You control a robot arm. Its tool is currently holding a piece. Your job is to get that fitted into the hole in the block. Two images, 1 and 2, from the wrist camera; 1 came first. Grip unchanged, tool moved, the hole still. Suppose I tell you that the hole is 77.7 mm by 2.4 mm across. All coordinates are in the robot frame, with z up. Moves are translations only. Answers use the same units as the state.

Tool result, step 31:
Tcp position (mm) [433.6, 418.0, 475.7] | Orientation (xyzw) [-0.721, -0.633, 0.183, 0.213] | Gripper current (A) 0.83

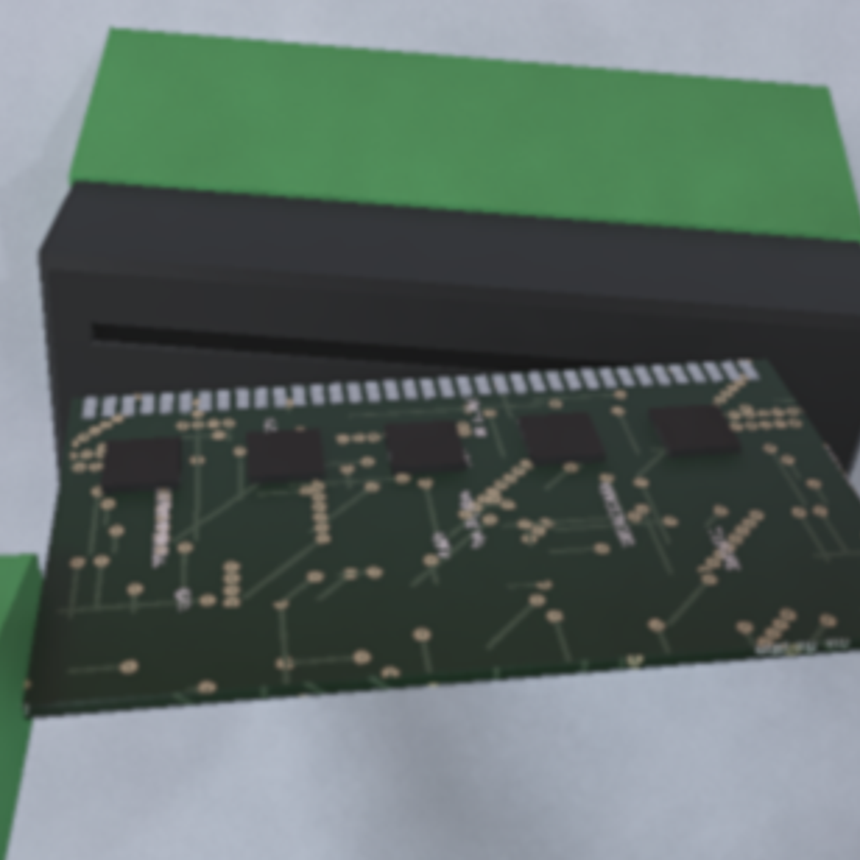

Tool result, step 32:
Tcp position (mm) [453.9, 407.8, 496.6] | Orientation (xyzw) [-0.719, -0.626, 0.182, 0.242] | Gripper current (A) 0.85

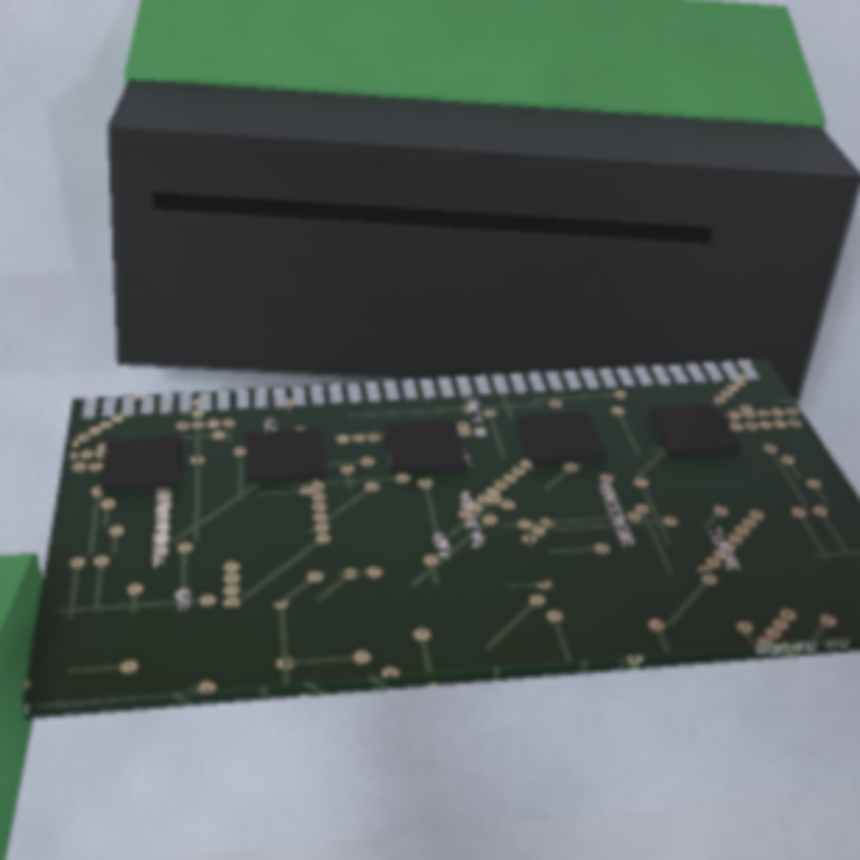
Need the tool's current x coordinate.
453.9
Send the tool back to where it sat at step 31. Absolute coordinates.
[433.6, 418.0, 475.7]
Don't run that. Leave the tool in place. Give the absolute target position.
[453.9, 407.8, 496.6]
